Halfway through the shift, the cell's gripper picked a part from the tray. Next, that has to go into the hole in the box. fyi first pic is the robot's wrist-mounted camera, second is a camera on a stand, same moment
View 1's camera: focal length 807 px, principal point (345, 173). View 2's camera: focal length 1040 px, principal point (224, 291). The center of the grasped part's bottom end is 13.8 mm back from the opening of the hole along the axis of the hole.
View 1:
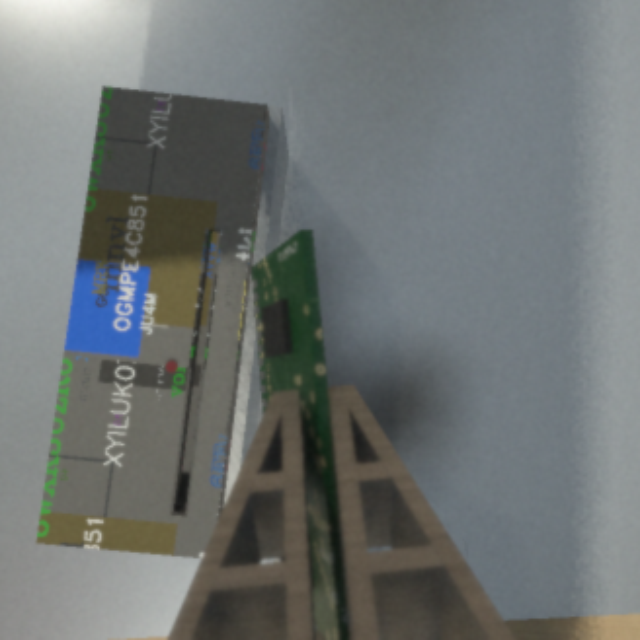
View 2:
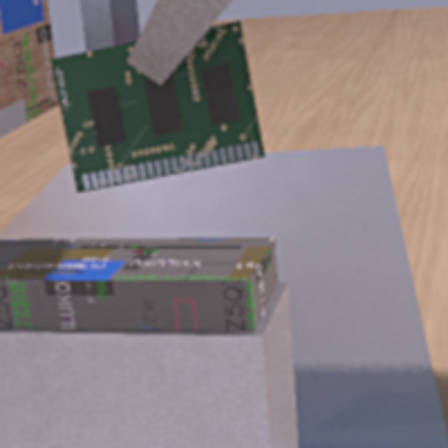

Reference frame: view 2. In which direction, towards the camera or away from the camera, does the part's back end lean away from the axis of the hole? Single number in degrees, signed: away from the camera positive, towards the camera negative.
16
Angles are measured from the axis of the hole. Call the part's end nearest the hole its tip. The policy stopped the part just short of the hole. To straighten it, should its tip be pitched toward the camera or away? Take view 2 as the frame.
Its tip should be pitched away from the camera.
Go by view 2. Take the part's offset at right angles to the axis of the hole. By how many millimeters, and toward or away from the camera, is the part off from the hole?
11 mm away from the camera.
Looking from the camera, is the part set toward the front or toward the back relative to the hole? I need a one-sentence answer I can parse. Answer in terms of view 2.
It is set toward the back.
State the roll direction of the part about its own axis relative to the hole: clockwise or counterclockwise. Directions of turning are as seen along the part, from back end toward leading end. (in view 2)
Counterclockwise
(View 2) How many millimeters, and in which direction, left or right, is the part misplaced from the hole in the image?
8 mm, right
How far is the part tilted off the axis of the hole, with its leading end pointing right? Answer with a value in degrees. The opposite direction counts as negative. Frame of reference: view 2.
5
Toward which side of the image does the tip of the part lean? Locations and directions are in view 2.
Right
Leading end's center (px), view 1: (268, 418)
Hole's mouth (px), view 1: (197, 369)
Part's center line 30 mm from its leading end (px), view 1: (319, 427)
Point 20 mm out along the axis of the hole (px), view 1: (178, 386)
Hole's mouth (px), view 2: (143, 246)
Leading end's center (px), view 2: (170, 175)
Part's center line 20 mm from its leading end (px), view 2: (155, 93)
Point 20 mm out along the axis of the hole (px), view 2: (134, 164)
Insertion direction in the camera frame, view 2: [0.08, 0.93, 0.35]
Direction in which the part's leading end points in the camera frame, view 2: [0.19, 0.98, 0.09]
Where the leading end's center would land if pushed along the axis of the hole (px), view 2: (176, 229)
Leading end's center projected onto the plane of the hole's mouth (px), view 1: (271, 403)
